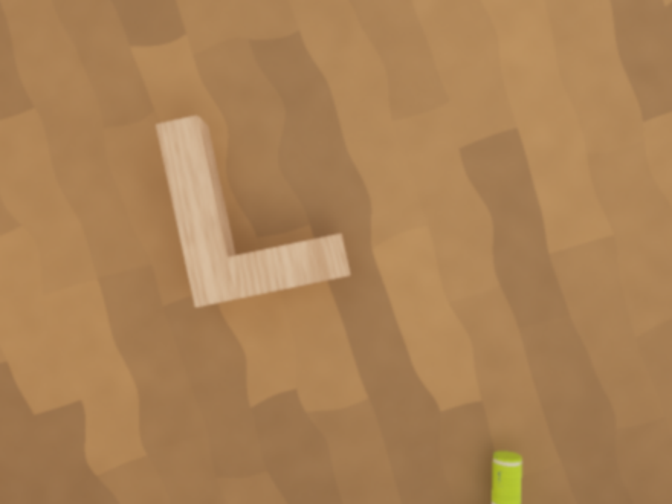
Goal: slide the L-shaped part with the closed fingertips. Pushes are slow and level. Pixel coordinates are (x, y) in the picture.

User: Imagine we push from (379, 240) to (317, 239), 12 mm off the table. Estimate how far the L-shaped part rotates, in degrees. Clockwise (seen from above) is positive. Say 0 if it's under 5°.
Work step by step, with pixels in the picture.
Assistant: In the picture, it goes mostly left.
The center of mass is at (236, 234).
The push's line passes through the center of mass.
Pushing left, through the center of mass, slides it with almost no turn.
Answer: 0
